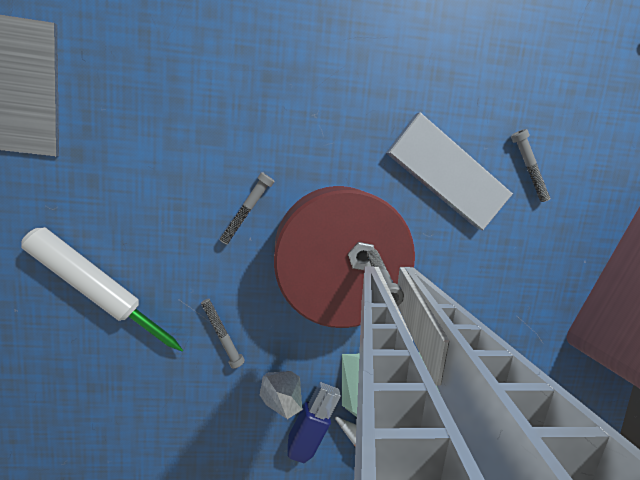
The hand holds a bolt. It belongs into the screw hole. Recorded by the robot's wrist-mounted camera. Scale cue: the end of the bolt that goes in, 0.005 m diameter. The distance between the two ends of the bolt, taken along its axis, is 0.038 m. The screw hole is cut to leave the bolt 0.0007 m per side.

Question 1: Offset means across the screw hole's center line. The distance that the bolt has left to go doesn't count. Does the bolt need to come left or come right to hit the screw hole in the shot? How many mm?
Left, 3 mm

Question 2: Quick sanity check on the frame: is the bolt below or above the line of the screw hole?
Above

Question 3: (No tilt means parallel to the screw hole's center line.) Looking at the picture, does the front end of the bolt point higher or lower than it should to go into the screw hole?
higher

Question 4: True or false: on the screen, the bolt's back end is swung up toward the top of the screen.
False
